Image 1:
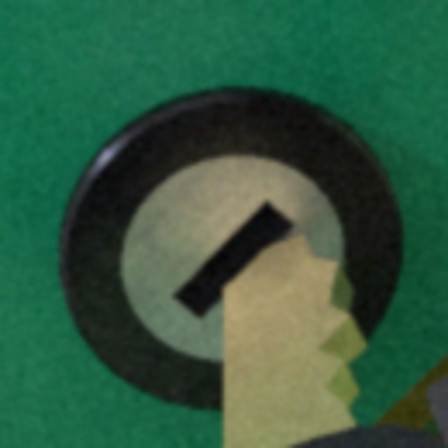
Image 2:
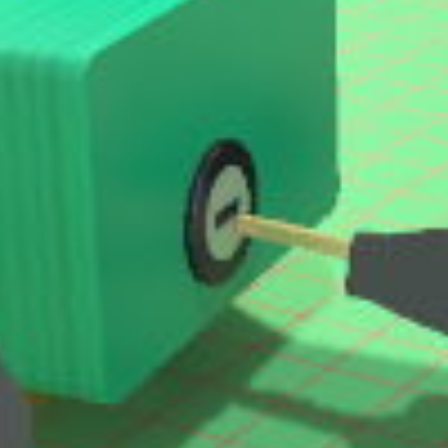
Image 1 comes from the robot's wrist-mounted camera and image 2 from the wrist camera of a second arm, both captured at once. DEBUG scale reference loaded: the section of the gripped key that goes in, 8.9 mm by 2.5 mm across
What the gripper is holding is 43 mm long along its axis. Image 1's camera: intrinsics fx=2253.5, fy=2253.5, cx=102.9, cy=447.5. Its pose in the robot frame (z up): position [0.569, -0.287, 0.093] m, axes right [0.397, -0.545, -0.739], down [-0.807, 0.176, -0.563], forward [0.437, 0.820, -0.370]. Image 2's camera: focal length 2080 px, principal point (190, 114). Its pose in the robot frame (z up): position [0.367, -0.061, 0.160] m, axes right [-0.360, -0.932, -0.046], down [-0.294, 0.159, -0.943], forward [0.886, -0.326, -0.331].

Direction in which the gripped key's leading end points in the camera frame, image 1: [0.04, -0.59, 0.80]
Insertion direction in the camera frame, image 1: [-0.07, -0.48, 0.87]
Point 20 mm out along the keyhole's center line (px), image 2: (345, 230)
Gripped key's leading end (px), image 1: (292, 255)
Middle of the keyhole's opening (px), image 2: (227, 213)
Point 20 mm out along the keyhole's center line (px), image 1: (273, 399)
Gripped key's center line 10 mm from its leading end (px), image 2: (291, 234)
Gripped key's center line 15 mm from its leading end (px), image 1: (298, 383)
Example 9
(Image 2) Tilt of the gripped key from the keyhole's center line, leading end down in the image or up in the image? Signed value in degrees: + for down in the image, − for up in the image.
-4
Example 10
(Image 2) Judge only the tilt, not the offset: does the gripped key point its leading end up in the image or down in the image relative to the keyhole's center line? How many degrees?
4° up
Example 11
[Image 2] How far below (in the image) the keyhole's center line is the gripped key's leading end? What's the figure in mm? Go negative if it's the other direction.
+1
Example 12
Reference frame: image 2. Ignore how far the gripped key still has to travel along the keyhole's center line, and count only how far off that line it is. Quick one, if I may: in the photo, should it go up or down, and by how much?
Up, 1 mm
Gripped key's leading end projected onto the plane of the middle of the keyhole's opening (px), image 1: (291, 252)
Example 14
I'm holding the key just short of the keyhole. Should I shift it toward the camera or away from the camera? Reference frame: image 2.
I should shift it toward the camera.
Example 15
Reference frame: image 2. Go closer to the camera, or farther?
Closer.
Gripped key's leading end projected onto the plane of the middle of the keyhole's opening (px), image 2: (236, 221)
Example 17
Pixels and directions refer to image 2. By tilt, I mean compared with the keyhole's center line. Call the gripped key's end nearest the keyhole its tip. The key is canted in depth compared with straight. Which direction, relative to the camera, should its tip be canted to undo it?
Toward the camera
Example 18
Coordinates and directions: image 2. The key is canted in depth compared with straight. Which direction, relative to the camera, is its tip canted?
Away from the camera
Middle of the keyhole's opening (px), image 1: (233, 260)
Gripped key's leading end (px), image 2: (238, 221)
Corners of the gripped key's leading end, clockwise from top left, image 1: (266, 248), (303, 233), (318, 261), (281, 276)
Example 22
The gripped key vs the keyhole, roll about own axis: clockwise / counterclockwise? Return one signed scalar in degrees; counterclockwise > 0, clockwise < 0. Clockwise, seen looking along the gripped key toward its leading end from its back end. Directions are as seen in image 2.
-21
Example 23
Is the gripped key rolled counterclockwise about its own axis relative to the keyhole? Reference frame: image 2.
No
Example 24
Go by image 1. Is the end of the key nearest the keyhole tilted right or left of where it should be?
right
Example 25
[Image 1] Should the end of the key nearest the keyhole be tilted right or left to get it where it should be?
left
